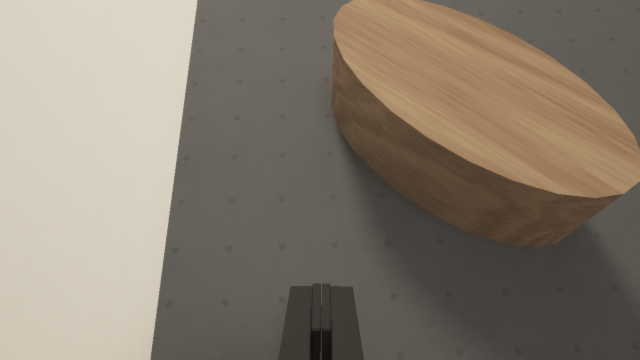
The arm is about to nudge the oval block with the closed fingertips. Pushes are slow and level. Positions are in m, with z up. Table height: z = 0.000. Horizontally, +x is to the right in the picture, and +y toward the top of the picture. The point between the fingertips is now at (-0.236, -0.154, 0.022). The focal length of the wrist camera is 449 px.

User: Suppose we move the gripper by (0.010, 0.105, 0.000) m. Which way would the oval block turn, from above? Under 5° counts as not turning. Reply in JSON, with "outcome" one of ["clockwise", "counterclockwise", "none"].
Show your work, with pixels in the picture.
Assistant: The push goes from (321, 300) to (344, 35).
In the picture, it goes mostly up.
The center of mass is at (457, 120).
The push's line passes left of the center of mass.
Pushing up, left of the center of mass, turns it clockwise.
Answer: {"outcome": "clockwise"}

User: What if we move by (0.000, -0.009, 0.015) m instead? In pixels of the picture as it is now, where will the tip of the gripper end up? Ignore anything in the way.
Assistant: (321, 324)

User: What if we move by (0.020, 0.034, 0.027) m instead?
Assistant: (396, 153)

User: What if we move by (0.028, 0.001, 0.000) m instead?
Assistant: (415, 296)

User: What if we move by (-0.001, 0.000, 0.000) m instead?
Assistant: (317, 300)
